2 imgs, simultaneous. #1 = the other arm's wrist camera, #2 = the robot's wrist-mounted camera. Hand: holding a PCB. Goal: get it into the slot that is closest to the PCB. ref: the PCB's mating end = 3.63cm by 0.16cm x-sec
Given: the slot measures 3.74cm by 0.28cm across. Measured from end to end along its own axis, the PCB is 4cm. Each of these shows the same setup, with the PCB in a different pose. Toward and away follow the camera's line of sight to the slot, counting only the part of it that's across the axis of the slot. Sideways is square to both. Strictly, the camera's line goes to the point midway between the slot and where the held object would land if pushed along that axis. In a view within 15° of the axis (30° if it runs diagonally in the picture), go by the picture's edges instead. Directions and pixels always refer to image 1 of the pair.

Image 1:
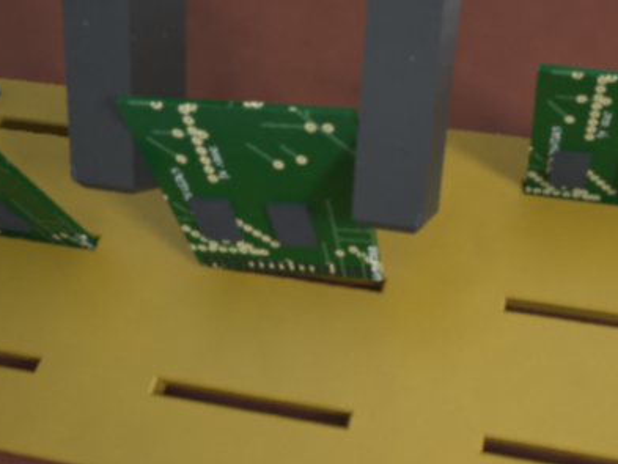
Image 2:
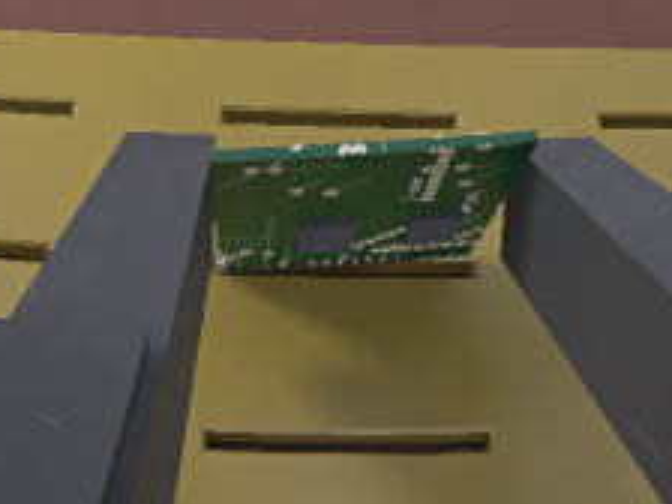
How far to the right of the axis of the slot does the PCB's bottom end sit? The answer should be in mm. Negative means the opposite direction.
0.0
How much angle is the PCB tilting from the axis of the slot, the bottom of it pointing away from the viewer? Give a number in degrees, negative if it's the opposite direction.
-8.1
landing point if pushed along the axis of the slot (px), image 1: [292, 273]

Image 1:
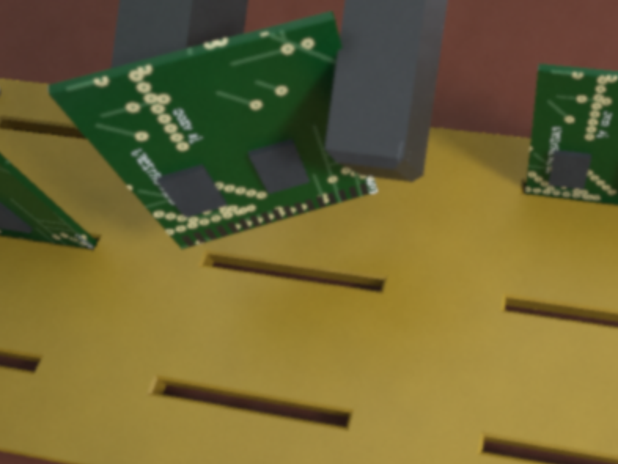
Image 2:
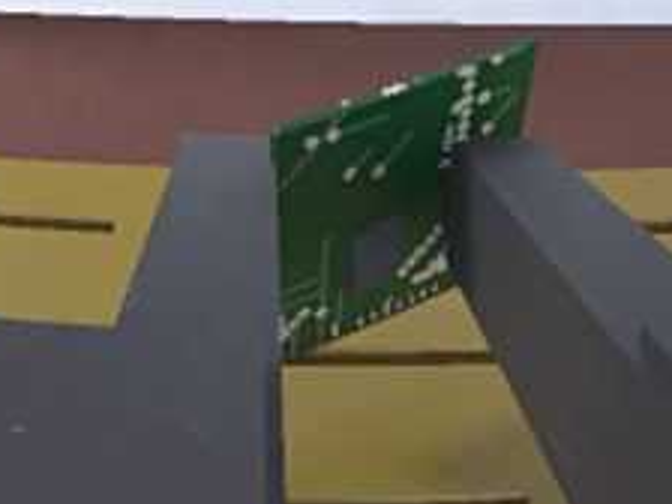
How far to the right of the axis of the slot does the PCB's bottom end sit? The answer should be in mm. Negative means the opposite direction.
3.2
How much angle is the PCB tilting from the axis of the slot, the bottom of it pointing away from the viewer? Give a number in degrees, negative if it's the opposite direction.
0.6
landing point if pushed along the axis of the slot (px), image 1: [300, 254]

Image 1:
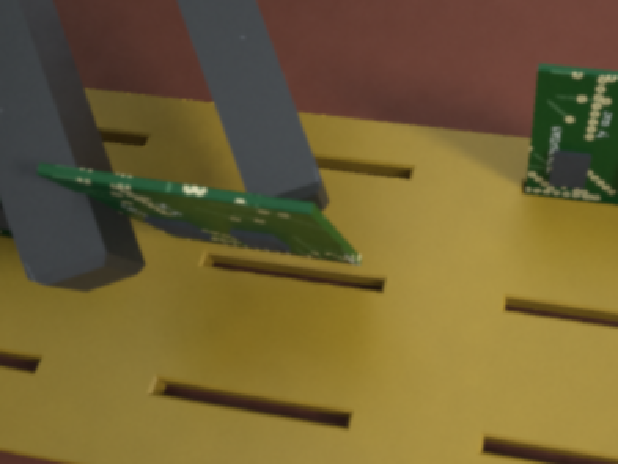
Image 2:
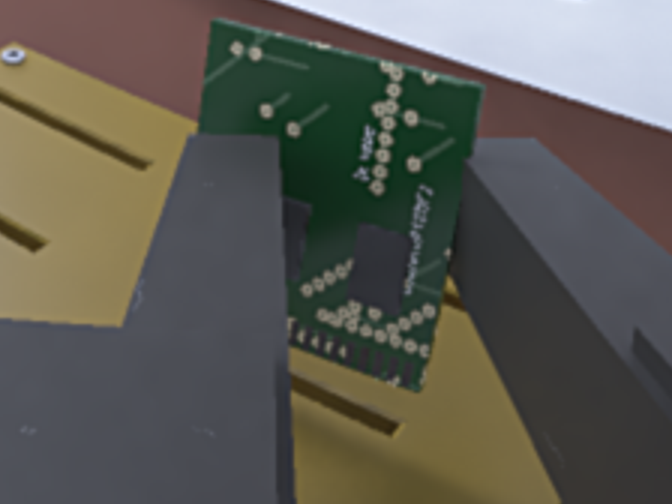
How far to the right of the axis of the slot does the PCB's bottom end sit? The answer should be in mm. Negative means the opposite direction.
-1.5
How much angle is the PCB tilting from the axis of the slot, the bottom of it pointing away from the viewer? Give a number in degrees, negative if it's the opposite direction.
16.0
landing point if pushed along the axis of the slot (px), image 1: [279, 265]

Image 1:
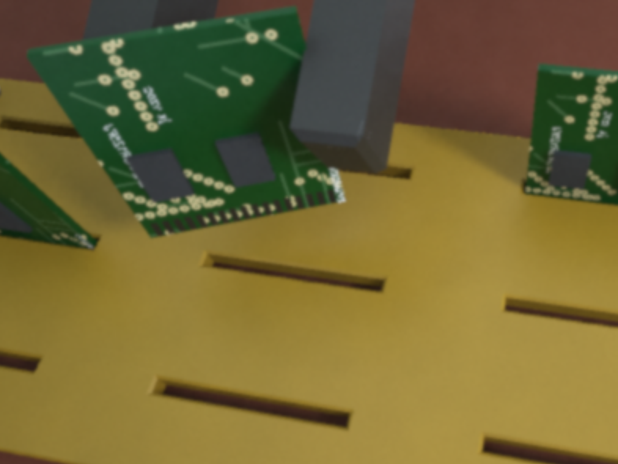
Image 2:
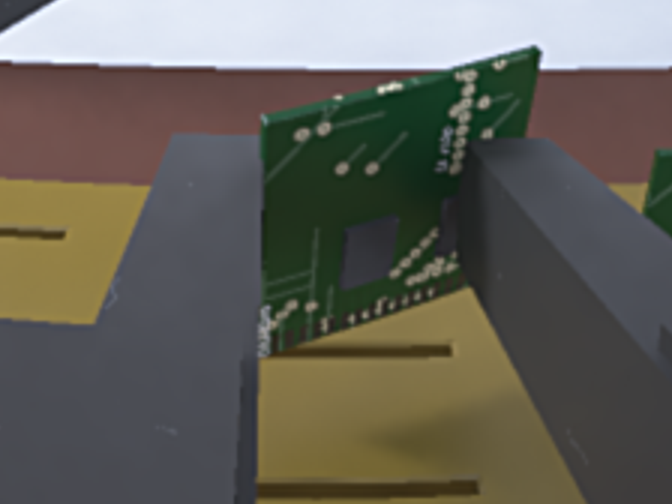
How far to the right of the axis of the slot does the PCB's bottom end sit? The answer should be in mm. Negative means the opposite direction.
-1.4
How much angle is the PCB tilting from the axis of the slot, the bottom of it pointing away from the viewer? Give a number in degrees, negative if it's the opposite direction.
-6.1
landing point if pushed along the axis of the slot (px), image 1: [267, 245]

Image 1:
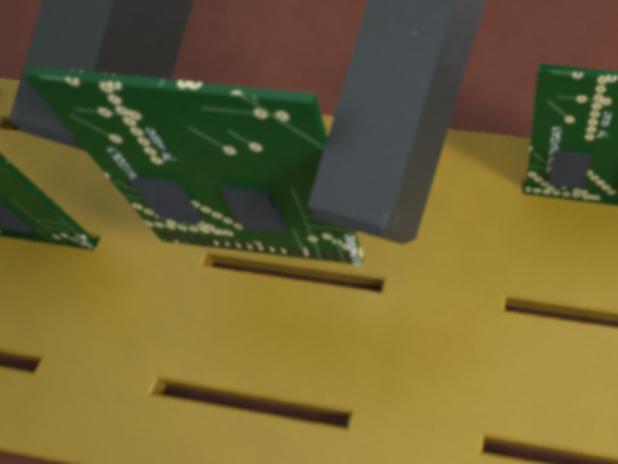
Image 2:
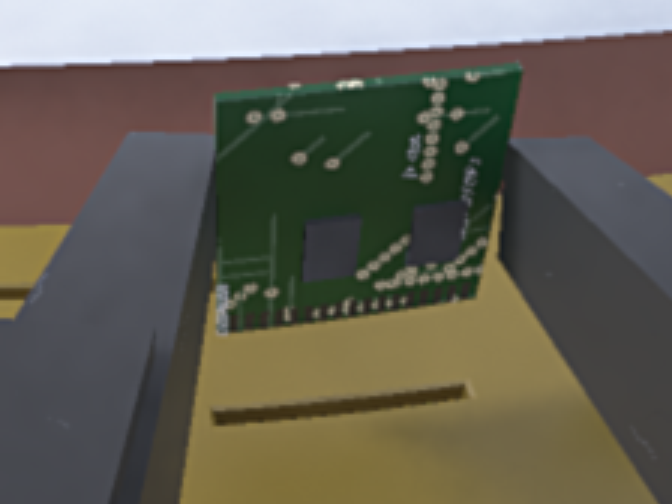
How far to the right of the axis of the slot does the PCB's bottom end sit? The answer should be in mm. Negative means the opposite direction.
-2.5
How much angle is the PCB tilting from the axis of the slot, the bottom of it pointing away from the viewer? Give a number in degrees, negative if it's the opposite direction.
-0.1
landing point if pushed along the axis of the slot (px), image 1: [286, 288]

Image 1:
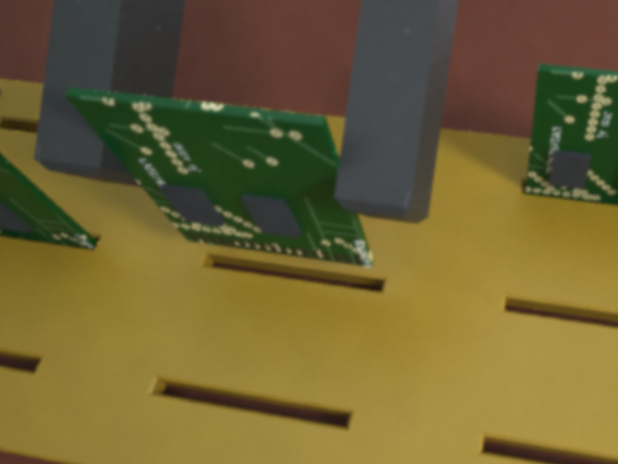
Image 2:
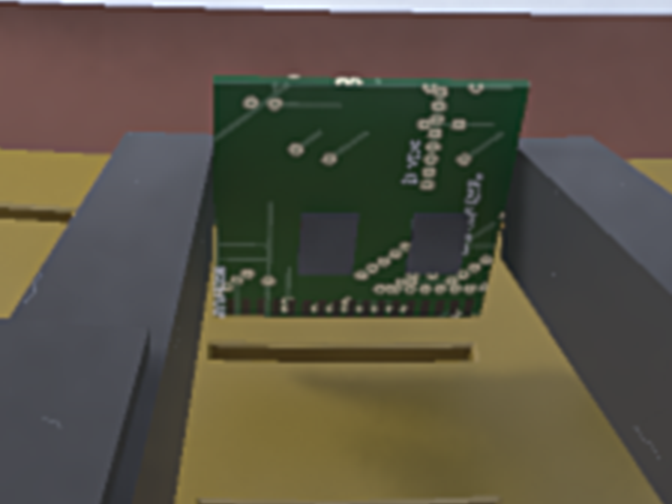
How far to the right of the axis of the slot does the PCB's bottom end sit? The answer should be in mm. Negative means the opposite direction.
0.0
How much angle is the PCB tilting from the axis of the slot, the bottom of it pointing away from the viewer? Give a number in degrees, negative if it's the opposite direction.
0.0
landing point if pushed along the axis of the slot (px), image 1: [291, 271]
